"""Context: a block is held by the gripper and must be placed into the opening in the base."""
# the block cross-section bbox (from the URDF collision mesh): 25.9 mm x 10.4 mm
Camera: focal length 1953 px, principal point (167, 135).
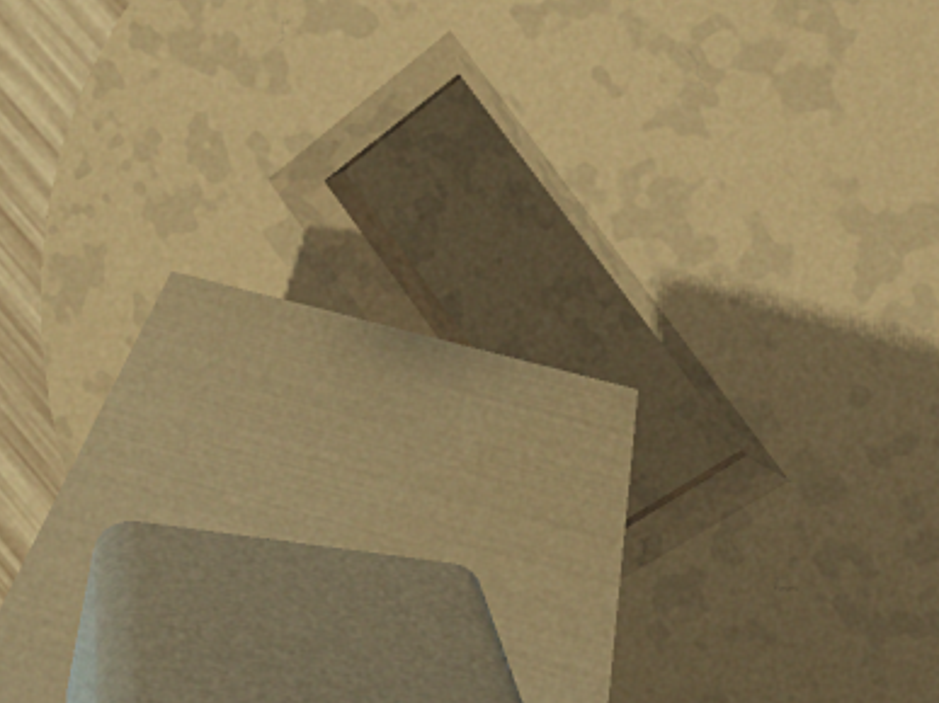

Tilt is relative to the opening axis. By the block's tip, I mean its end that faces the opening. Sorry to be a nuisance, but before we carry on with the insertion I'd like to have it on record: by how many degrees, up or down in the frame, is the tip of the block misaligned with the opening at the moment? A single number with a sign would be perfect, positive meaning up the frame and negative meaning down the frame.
+14.6°
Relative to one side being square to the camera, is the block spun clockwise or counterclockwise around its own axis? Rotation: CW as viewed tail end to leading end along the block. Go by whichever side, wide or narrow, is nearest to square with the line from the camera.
Counterclockwise
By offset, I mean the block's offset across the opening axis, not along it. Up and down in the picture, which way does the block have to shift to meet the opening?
Up
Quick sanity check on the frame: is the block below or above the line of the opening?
Below
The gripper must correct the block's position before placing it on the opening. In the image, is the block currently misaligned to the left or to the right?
To the left
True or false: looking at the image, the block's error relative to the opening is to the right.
False
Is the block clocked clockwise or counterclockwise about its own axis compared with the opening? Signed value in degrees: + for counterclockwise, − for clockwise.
35.4
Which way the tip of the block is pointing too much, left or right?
It points too much to the left.
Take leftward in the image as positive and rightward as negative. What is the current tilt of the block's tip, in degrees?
13.7°
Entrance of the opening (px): (513, 321)
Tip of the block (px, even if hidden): (384, 399)
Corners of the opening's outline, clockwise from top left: (309, 187), (445, 78), (737, 468), (580, 561)
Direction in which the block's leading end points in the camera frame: [0.26, -0.45, 0.86]
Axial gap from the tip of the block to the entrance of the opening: 7.1 mm
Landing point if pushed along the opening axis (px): (433, 363)
